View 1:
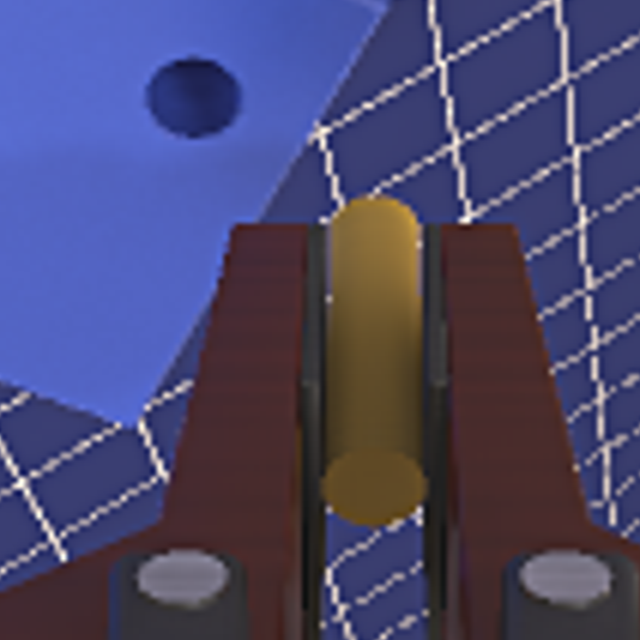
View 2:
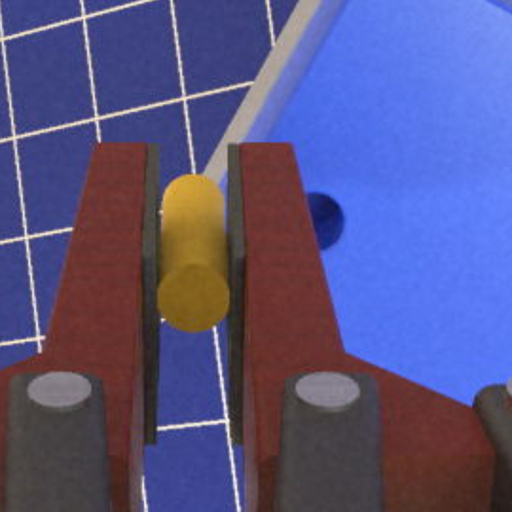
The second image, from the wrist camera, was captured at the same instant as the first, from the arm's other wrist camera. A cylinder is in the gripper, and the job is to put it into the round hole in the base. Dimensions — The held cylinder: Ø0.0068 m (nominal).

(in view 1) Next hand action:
Tilt the cylinder's rear end 3° to the right, pivoting on its tip. Shift the cylinder 13 mm to the left and 6 mm nearer to the camera. Then slide it straight in.
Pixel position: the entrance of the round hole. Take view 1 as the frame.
(193, 101)
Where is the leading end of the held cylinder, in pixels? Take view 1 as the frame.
(374, 232)
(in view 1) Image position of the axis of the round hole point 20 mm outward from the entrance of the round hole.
(192, 250)
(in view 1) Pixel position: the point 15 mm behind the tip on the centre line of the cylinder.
(374, 351)
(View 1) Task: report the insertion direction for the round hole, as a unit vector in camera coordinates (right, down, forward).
[-0.06, -0.60, 0.80]
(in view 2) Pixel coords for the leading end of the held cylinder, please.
(193, 203)
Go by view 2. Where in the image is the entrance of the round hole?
(313, 223)
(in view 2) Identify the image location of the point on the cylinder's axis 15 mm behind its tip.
(193, 247)
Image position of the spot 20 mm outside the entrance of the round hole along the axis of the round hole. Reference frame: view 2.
(316, 277)
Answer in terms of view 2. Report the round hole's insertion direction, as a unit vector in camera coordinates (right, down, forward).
[0.06, -0.27, 0.96]
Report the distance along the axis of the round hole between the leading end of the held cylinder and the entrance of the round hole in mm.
11 mm
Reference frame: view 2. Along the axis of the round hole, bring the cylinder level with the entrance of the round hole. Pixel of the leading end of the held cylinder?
(198, 177)
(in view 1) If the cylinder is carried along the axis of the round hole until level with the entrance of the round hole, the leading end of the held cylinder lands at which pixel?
(366, 152)
